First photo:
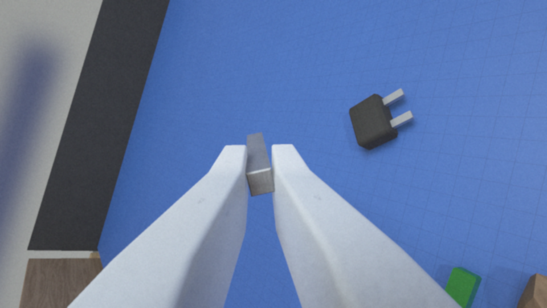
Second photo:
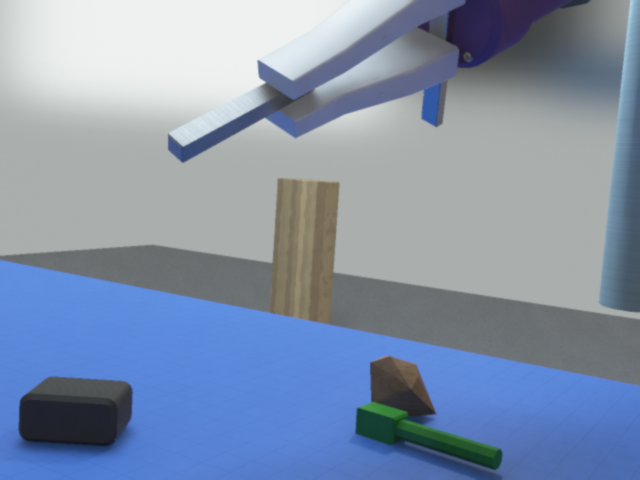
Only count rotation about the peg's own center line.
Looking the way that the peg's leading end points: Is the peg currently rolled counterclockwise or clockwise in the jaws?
Counterclockwise
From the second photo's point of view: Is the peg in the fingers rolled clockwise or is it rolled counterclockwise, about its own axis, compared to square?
Clockwise
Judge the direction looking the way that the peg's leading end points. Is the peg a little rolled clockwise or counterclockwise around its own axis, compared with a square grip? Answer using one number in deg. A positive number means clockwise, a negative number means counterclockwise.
-11
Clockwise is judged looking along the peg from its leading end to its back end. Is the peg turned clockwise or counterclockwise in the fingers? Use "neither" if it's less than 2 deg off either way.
Clockwise
